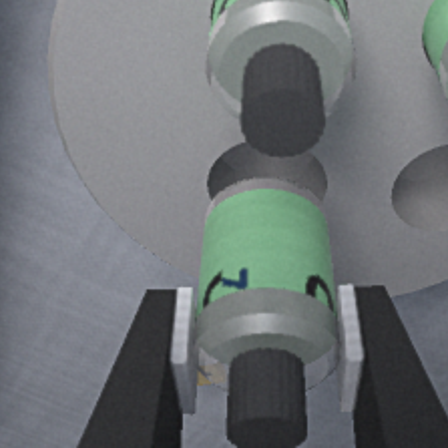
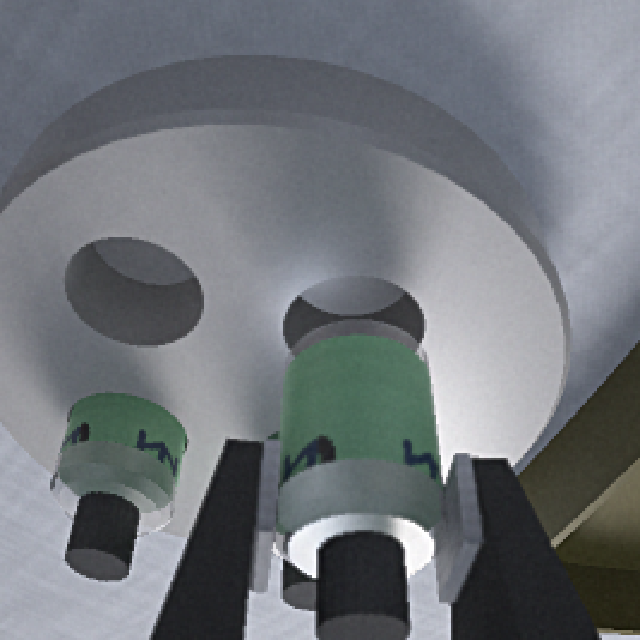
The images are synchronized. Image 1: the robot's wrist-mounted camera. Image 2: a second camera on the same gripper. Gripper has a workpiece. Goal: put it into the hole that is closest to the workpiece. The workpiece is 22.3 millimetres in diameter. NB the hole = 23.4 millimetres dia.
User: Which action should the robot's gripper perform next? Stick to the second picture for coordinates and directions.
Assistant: It's lined up and straight, so guide it straight in.
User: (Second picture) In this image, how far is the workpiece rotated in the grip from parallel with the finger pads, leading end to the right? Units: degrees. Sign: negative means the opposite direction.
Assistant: -1
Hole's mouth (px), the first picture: (267, 186)
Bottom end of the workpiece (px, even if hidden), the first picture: (266, 216)
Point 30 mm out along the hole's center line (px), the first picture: (266, 303)
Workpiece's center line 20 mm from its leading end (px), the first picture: (266, 296)
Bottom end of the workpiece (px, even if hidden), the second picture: (356, 362)
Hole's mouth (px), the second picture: (354, 330)
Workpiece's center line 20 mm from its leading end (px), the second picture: (359, 463)
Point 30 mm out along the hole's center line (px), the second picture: (358, 475)
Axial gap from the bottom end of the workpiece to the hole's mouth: 8 mm
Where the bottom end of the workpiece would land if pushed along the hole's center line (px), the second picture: (355, 328)
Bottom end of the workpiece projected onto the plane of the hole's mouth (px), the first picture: (266, 188)
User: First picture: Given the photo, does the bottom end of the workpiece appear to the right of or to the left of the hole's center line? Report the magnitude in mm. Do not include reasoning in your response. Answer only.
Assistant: 0 mm
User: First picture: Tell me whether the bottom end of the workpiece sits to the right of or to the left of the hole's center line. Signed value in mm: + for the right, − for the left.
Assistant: 0
